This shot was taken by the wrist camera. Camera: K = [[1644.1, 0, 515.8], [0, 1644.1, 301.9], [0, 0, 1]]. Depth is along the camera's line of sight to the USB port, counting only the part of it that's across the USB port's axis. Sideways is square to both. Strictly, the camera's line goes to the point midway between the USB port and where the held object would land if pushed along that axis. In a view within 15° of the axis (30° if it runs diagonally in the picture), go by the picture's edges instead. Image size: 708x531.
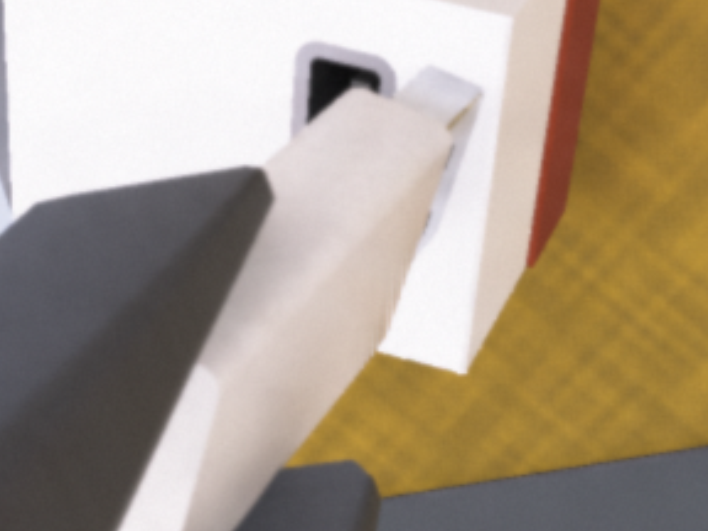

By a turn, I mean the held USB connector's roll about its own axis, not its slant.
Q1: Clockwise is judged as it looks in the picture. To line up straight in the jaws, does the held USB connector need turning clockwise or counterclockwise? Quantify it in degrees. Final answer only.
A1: 30 deg counterclockwise
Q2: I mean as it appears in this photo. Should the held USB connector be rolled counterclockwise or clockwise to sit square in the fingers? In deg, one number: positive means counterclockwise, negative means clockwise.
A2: 30
